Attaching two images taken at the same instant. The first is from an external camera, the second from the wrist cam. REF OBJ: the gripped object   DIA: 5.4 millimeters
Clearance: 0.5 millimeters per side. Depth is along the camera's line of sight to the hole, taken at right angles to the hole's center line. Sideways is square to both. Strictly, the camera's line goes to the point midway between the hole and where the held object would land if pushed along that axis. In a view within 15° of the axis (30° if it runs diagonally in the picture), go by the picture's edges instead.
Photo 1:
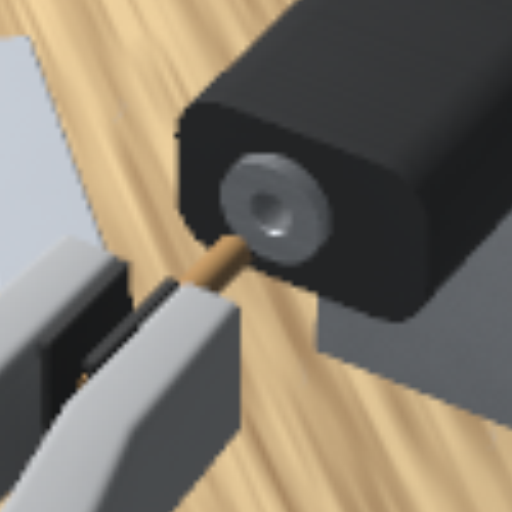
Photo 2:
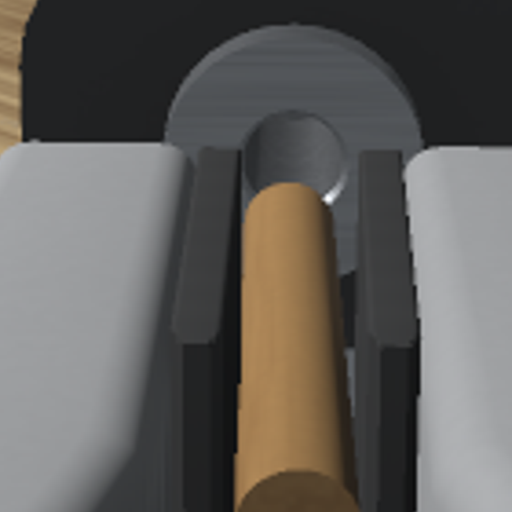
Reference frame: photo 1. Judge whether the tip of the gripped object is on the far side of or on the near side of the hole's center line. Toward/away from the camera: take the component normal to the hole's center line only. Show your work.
Photo 1: tip at [235, 250], hole at [270, 213]
Photo 2: tip at [289, 225], hole at [292, 163]
Let g be the gap along the axis, d the offset away from photo 1's camera, and s the offset to the right in photo 1
s ≈ 0.2 mm
In photo 1 it looks 7.1 mm out along the axis: 0.74 g + 0.67 d = 7.1
In photo 2 it looks -0.1 mm across the axis (right is positive): -0.53 d + 0.85 s = -0.1
Solving: g = 9.1 mm, d = 0.5 mm
=> Far side
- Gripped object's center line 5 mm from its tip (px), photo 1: [217, 269]
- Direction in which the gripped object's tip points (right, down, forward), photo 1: [0.50, -0.55, 0.68]
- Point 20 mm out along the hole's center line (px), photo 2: [290, 289]
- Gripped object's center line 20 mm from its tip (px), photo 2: [293, 358]
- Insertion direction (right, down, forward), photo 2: [0.03, -0.31, 0.95]
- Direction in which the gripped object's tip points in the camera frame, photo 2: [0.01, -0.28, 0.96]
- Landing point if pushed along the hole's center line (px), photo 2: [290, 172]
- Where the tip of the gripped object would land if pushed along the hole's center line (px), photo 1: [269, 216]
